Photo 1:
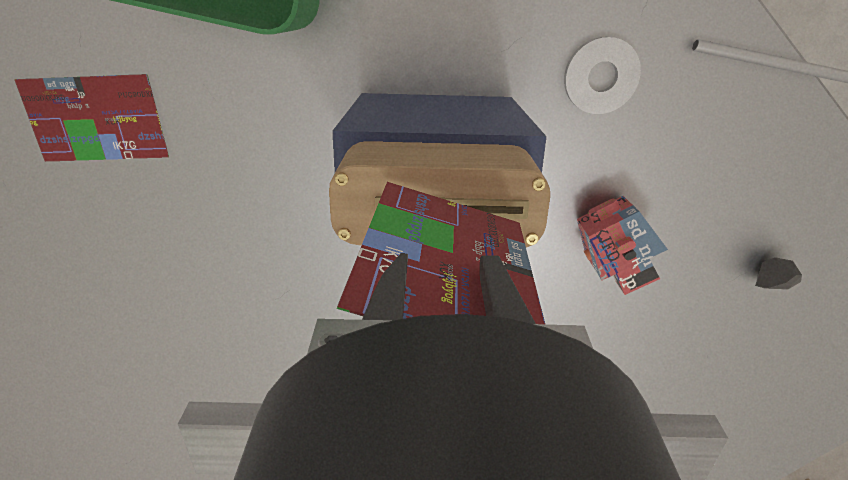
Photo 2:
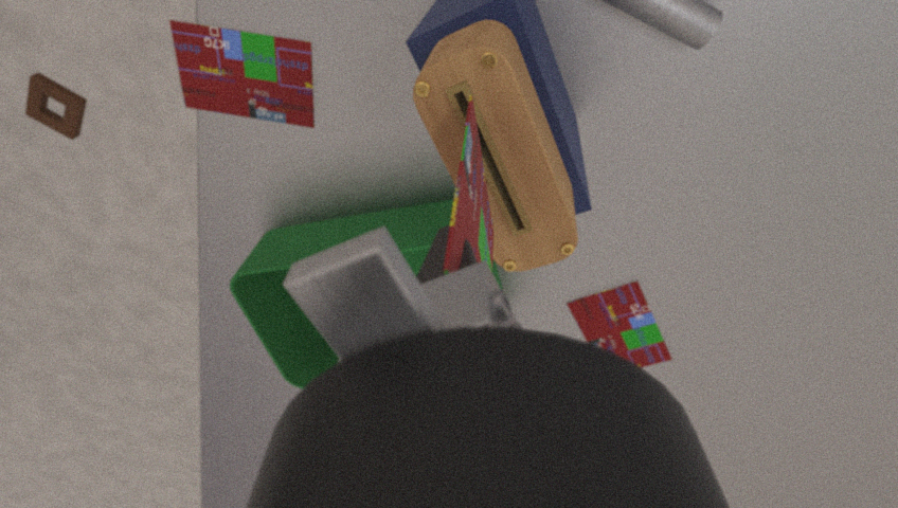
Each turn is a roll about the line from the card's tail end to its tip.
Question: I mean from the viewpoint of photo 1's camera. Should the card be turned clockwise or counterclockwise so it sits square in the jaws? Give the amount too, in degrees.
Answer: counterclockwise, 16 degrees
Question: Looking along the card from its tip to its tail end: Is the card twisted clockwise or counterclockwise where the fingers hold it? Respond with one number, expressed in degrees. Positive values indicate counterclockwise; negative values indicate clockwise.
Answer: +16
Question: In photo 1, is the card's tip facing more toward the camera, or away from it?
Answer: away
